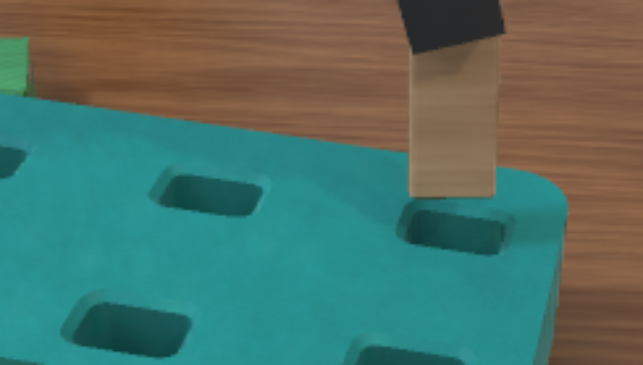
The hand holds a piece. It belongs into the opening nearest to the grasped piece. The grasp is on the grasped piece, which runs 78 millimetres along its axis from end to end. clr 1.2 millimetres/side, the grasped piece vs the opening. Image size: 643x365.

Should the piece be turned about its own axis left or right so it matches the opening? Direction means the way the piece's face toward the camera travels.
left
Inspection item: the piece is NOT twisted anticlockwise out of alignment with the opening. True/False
False
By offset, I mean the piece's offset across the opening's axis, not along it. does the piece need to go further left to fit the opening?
no
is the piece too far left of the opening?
yes
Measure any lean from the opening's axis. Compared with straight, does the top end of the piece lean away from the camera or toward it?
away
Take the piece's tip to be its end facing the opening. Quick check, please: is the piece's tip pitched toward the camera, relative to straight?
Yes
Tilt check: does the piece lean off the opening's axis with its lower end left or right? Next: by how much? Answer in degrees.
2° right
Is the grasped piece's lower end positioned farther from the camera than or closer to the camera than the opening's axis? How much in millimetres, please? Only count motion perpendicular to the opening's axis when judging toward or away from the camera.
0.5 mm closer
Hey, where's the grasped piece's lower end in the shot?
[451, 189]
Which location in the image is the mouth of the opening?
[456, 226]
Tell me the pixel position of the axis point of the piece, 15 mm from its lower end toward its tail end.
[452, 104]
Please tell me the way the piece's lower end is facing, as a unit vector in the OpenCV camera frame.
[-0.04, 0.87, 0.48]
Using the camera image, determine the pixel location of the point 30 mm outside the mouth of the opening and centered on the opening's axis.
[464, 70]
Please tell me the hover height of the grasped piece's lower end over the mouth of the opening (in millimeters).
7.8
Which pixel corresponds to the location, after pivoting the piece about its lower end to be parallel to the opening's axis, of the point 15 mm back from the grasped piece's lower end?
[455, 111]
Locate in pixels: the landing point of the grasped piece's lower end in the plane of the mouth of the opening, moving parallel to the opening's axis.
[449, 227]
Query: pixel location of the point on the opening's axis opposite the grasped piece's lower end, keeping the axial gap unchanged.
[458, 188]
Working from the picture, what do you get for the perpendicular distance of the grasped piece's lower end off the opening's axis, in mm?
1.3
